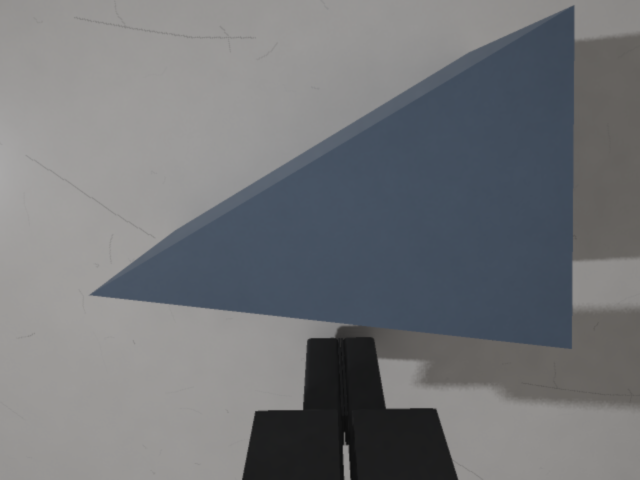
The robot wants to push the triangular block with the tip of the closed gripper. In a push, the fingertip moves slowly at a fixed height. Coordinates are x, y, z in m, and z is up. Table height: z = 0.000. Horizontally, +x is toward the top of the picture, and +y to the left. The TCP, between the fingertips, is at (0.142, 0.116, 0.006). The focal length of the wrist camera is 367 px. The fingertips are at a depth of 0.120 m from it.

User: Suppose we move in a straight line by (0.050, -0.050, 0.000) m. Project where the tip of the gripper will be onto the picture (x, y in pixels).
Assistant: (522, 203)

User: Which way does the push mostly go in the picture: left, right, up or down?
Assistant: right

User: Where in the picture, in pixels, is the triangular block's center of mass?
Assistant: (382, 207)

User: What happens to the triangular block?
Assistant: It slides, and turns counterclockwise by about 30° (seen from above).
